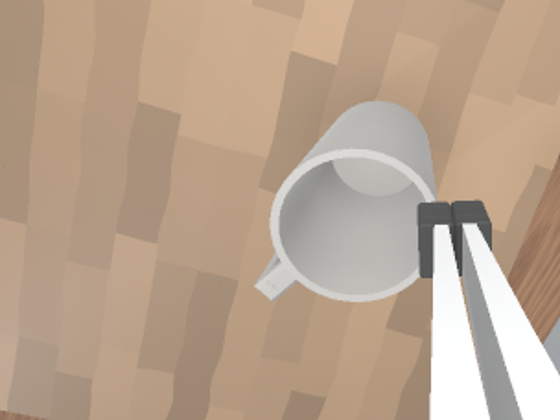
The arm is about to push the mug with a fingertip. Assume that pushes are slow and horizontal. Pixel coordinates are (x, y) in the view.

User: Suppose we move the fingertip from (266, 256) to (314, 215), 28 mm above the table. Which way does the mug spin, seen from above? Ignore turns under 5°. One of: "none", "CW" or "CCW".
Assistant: none
